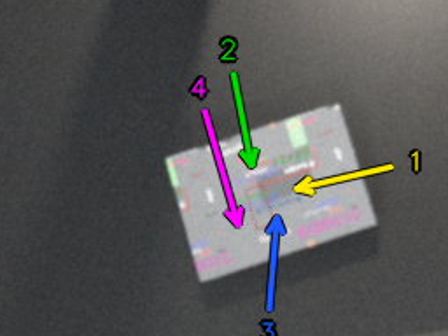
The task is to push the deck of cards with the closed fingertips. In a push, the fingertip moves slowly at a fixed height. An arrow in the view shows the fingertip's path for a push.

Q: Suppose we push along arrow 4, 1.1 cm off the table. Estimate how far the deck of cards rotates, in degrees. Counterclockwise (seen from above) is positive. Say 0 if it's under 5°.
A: 44
